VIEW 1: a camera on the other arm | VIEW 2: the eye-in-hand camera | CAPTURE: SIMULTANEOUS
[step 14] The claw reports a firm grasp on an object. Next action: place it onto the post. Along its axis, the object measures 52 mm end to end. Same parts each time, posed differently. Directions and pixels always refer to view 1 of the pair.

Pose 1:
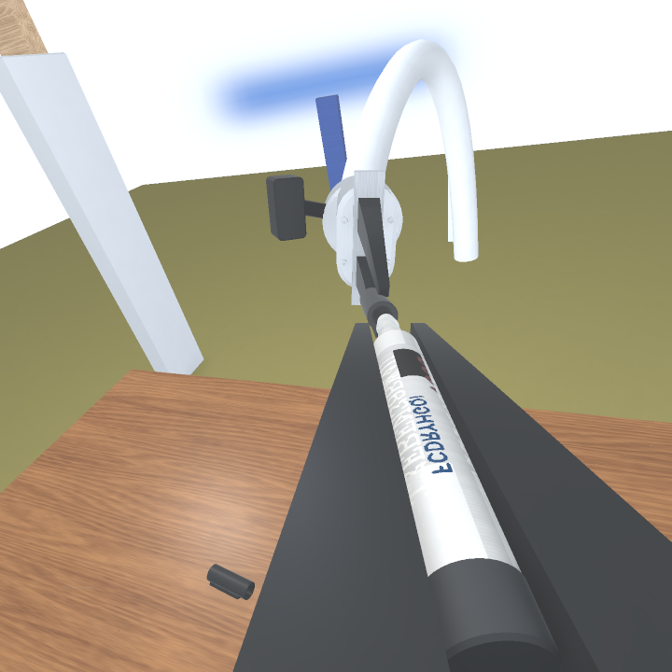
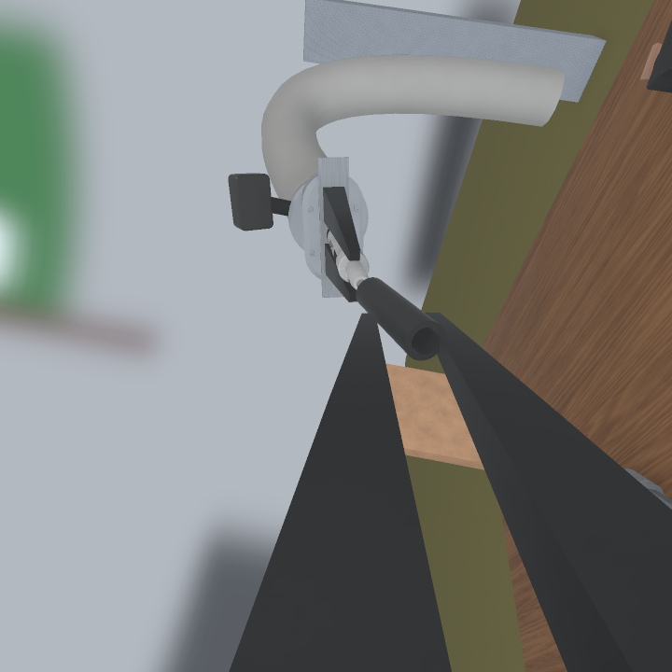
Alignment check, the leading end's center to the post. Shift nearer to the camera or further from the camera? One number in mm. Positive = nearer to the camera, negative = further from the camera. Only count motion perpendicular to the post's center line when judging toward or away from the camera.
+2.4

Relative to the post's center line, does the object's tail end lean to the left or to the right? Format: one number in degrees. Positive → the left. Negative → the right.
+4

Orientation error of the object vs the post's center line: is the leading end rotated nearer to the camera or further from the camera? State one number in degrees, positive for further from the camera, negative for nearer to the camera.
-10
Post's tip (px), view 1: (385, 321)

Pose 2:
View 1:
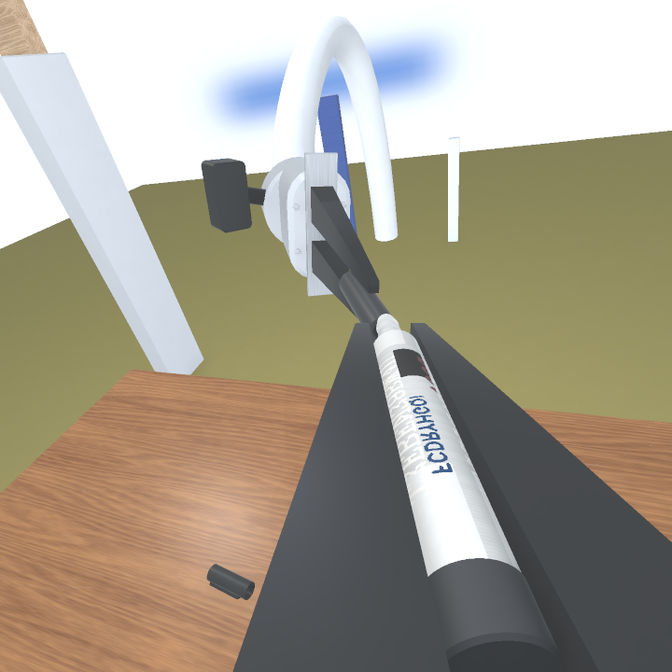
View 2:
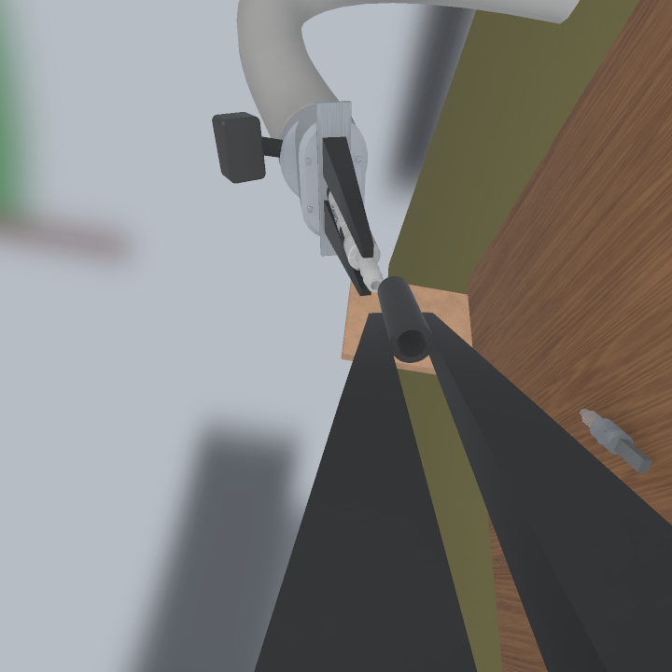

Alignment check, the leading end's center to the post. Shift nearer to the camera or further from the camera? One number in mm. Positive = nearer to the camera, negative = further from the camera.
+6.3

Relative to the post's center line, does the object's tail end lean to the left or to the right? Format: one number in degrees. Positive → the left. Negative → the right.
+10

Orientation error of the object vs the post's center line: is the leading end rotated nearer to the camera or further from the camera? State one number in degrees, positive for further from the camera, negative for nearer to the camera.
+12
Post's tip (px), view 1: (385, 321)
